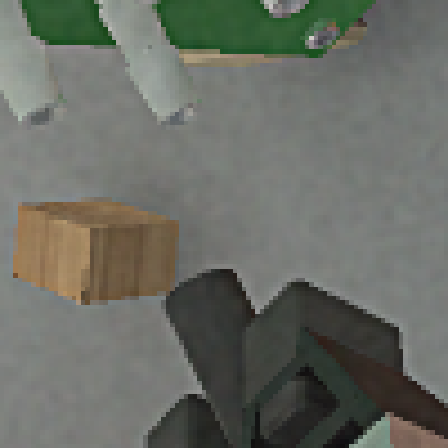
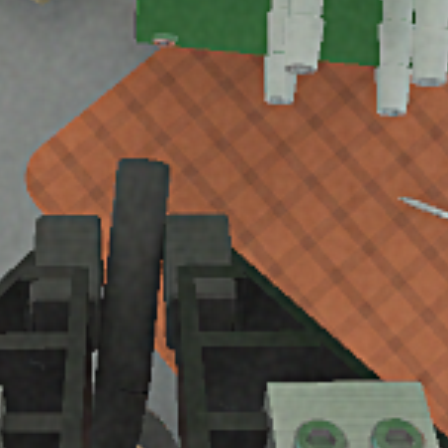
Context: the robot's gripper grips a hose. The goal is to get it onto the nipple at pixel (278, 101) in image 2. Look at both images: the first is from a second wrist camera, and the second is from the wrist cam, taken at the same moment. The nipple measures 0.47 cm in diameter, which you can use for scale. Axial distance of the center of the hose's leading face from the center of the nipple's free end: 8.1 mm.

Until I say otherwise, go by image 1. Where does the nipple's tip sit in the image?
(181,116)

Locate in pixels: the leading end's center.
(197,287)

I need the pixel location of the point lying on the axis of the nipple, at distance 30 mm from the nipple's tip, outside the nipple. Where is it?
(343,427)

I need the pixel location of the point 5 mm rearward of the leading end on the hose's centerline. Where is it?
(220,331)

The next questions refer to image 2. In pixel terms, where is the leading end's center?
(144,163)

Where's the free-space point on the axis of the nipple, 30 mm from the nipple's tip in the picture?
(260,329)

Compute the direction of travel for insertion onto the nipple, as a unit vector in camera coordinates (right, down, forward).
[0.10, -0.99, 0.13]

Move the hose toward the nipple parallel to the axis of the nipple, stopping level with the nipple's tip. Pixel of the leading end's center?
(149,108)

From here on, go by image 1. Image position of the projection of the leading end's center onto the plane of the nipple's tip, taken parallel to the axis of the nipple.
(162,217)

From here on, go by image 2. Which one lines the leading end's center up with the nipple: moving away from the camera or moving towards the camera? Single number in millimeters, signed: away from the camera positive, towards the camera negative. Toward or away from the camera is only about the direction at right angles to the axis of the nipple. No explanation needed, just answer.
-10.0

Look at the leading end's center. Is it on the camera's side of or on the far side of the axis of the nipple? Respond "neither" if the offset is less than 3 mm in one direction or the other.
far side

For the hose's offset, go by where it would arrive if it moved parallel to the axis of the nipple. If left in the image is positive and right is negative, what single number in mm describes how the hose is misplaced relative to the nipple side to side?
+17.7 mm

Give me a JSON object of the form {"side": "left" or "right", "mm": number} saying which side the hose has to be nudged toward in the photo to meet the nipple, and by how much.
{"side": "right", "mm": 17.7}

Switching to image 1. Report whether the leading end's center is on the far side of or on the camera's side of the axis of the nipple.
far side
